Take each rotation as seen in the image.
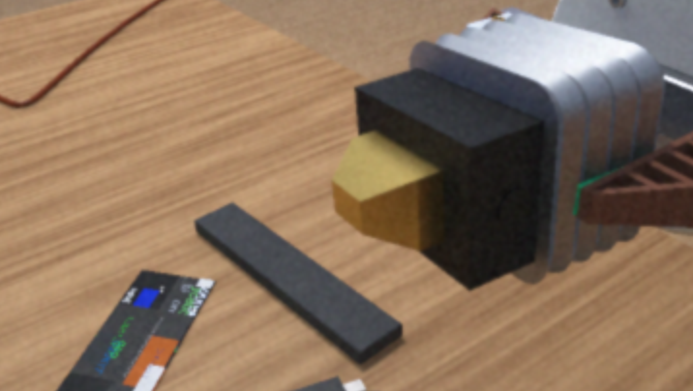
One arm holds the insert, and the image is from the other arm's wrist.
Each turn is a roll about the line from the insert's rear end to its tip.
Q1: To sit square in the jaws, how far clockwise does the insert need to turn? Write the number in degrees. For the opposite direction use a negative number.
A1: 5
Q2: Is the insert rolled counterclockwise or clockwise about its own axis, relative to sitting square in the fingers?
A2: Counterclockwise
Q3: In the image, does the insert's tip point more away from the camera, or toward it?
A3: Toward
